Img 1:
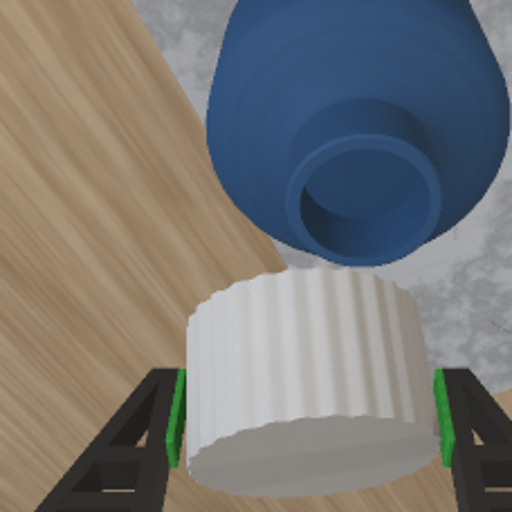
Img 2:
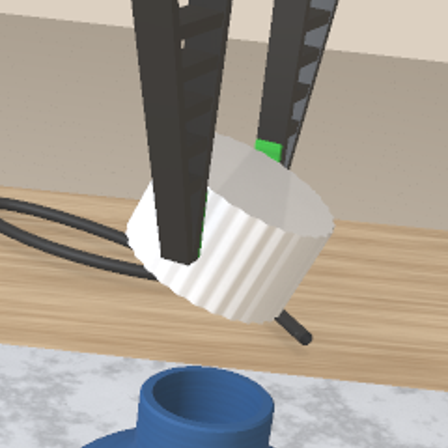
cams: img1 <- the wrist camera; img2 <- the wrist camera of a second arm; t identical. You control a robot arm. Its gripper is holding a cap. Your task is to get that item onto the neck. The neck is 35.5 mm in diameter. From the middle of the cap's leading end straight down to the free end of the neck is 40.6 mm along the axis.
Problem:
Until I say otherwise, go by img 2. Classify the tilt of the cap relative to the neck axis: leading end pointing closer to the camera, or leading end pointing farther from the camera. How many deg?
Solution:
Farther, 3°
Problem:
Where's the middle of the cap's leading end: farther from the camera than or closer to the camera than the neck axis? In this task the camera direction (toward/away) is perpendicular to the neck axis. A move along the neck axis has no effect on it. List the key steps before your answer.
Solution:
Img 2: leading end at (205, 267), neck at (207, 396)
Img 1: leading end at (303, 327), neck at (365, 206)
Let g be the gap along the axis, d the offset away from img 2's camera, and s the offset to the right in img 2
s ≈ -4.8 mm
In img 2 it looks 30.2 mm out along the axis: 0.88 g + 0.47 d = 30.2
In img 1 it looks -13.1 mm across the axis (right is positive): 0.97 d + 0.25 s = -13.1
Solving: g = 40.9 mm, d = -12.3 mm
Final answer: Closer
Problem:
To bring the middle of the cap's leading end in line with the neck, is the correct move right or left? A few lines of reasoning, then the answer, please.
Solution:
Leading end at (205, 267), neck at (207, 396)
Gap along the axis ≈ 40.6 mm
Pushed straight on, it lands at (186, 416)
Its miss has a component of 18.6 px left
Scale that way ≈ 3.9 px/mm
Offset = 18.6 / 3.9 = 4.8 mm
Final answer: Right
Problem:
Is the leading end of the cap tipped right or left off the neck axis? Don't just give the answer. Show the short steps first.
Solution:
Leading end at (205, 267)
20 mm back along its center line: (246, 198)
If it were straight, that would be at (215, 187)
The difference has a component of 32.3 px right
At about 4.34 px/mm, that's 32.3 / 4.34 = 7.4 mm
Its rear end leans asin(7.4 / 20) = 22° that way, so its leading end points left
Final answer: Left
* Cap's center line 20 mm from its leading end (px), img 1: (313, 434)
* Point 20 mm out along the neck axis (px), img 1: (370, 259)
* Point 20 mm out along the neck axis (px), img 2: (216, 326)
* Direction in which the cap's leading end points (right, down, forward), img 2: [-0.47, 0.75, 0.46]
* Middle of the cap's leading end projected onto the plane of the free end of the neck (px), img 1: (305, 206)
